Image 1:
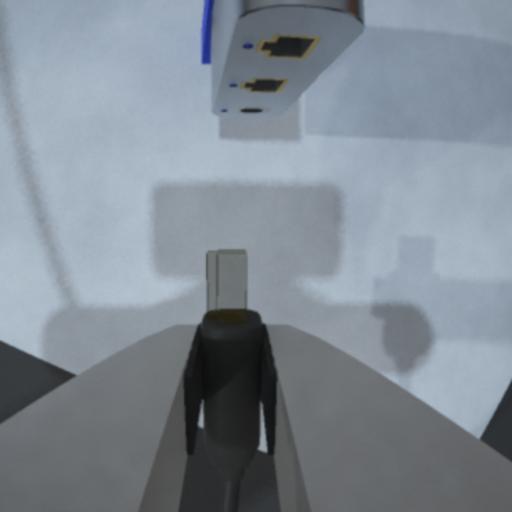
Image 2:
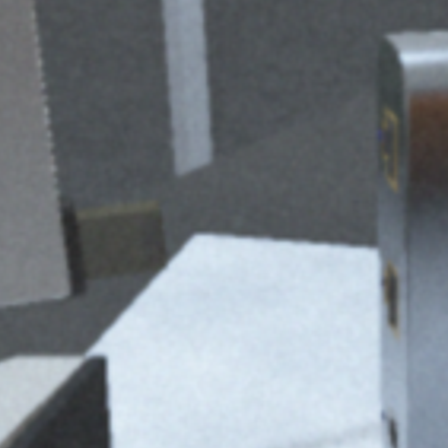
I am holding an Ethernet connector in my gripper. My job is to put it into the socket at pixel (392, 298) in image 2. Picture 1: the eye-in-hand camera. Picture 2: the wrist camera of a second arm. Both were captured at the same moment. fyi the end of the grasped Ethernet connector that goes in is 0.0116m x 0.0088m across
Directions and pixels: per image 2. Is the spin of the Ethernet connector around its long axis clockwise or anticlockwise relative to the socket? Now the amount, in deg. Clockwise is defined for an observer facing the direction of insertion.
Anticlockwise, 6 degrees
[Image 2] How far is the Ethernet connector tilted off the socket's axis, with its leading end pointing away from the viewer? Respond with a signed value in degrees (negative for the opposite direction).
-1
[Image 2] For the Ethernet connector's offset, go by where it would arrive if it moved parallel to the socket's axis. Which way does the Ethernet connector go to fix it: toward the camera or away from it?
Toward the camera, 4.4 mm.
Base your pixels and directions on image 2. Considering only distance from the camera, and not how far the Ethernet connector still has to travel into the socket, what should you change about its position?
Move it closer to the camera
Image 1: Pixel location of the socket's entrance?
(266,85)
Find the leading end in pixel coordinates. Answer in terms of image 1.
(231,251)
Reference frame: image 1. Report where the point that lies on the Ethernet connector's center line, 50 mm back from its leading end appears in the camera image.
(232,452)
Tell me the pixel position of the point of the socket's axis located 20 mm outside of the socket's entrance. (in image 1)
(267,162)
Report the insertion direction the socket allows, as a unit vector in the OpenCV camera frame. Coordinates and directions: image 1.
[-0.01, -0.98, -0.22]
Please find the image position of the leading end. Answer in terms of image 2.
(162,234)
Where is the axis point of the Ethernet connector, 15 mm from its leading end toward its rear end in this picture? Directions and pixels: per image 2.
(80,245)
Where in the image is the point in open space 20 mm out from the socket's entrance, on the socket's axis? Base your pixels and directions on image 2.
(288,309)
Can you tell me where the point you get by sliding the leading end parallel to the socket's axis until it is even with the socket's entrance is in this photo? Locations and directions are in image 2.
(380,215)
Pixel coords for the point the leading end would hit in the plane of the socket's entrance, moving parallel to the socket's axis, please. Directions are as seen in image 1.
(230,69)
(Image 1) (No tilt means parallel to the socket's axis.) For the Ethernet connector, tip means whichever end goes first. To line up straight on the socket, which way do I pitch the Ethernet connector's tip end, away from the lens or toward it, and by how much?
Away from the lens, 3°
